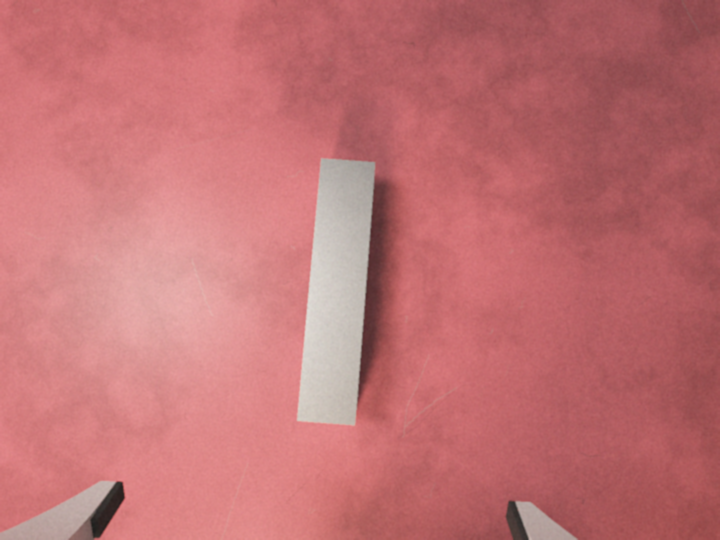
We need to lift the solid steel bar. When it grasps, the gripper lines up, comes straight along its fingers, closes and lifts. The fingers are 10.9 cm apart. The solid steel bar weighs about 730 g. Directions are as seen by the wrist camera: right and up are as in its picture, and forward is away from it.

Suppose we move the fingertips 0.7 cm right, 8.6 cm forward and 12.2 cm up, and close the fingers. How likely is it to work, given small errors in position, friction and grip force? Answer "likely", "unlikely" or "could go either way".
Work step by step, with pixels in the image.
Open fingertips: [230, 142] and [463, 153]
Their height above the table: 3.4 cm
Way in: clear.
Between the pads: nothing. They close 0.6 cm to the side of it.
Answer: unlikely
